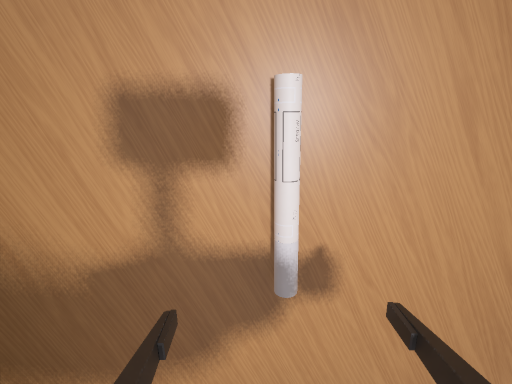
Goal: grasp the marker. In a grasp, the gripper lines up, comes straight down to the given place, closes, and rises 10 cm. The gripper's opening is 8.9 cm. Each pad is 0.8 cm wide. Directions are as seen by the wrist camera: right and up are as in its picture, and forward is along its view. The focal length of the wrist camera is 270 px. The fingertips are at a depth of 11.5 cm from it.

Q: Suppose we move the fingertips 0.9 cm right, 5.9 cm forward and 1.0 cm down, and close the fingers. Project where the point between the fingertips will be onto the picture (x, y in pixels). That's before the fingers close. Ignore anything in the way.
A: [286, 286]

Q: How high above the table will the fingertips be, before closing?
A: 2.1 cm

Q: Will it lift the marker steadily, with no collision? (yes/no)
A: no

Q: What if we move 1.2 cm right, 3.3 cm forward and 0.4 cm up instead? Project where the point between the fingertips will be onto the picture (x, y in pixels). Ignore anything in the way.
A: [298, 277]

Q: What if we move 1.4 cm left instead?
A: [248, 312]

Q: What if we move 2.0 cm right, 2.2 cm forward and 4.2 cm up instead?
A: [318, 209]

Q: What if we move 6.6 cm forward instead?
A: [272, 268]
